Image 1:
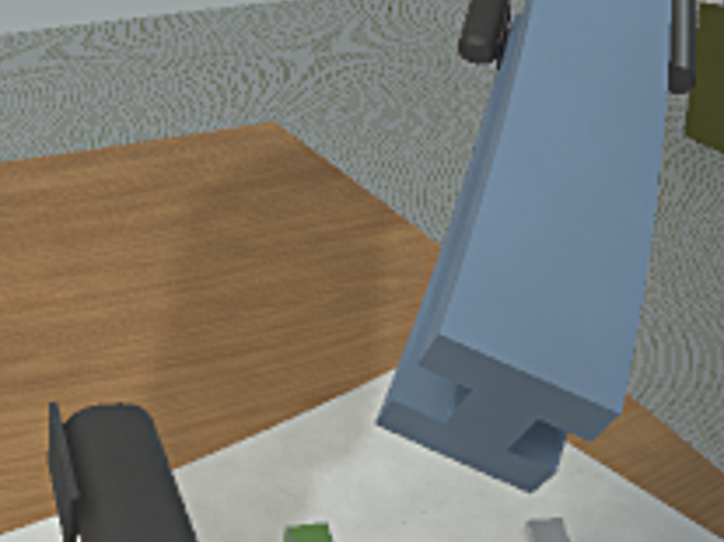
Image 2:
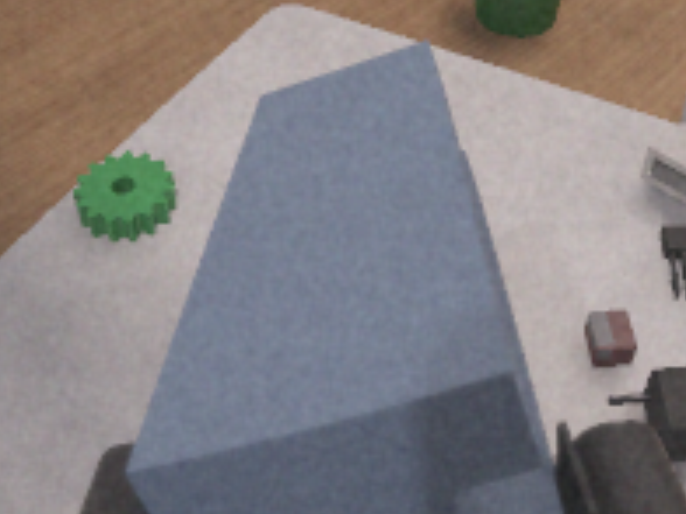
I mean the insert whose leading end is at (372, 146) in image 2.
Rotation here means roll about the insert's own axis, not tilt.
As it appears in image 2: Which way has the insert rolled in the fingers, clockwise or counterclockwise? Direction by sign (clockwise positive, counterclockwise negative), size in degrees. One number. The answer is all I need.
-17

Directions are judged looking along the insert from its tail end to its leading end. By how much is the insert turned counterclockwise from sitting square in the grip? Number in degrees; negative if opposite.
17

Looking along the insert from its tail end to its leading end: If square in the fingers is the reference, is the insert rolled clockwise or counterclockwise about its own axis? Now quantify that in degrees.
counterclockwise, 17°

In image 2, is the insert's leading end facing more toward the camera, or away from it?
away

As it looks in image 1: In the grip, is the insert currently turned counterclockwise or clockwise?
clockwise
